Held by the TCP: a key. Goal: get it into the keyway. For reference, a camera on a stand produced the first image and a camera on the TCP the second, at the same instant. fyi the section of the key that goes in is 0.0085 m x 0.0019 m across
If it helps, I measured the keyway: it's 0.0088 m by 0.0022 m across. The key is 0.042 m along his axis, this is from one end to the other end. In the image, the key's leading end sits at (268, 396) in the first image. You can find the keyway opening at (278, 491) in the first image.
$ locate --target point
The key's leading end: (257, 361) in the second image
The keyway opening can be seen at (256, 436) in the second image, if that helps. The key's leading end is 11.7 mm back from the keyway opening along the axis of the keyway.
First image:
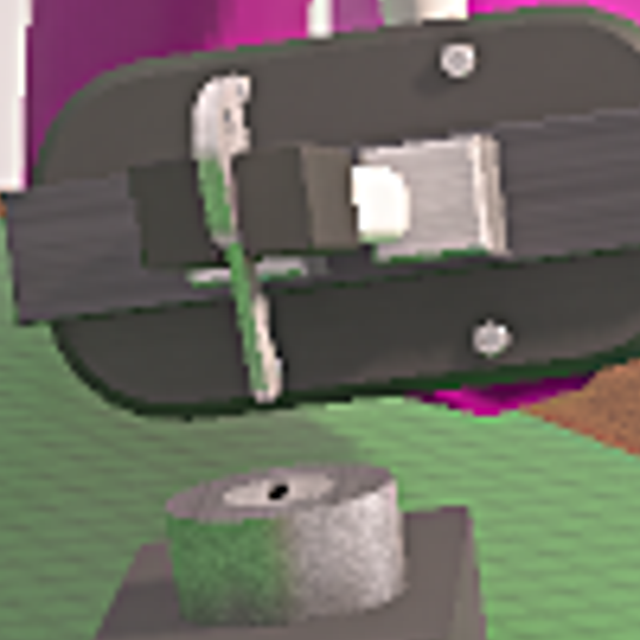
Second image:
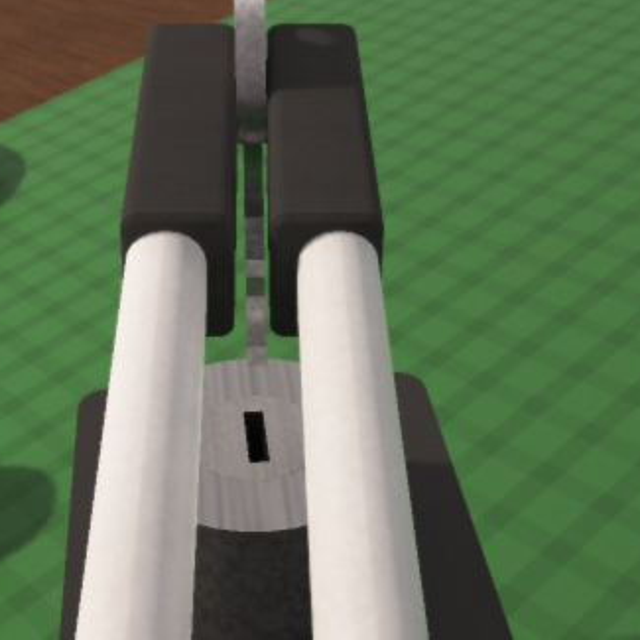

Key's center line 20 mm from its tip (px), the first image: (241, 254)
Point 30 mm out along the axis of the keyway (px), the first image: (246, 260)
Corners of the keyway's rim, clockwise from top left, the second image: (243, 412), (262, 411), (270, 462), (249, 463)
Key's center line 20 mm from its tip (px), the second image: (253, 170)
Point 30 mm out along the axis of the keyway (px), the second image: (252, 186)
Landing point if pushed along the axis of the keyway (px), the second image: (258, 457)
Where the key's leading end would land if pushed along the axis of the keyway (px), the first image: (281, 485)

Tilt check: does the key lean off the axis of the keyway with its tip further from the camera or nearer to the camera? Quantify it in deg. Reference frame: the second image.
14° nearer

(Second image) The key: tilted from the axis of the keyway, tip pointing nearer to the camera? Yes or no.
Yes

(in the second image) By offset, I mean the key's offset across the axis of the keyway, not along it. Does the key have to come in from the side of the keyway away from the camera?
No

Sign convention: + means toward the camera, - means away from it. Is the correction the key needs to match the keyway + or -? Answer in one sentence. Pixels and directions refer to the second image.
The correction is -.

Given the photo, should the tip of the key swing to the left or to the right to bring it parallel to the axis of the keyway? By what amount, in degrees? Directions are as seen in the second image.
0°

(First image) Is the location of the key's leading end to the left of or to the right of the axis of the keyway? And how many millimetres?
0 mm

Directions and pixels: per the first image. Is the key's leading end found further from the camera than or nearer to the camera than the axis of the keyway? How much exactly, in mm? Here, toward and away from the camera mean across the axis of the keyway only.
3 mm further

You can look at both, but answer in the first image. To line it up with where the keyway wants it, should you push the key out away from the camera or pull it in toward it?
Pull in
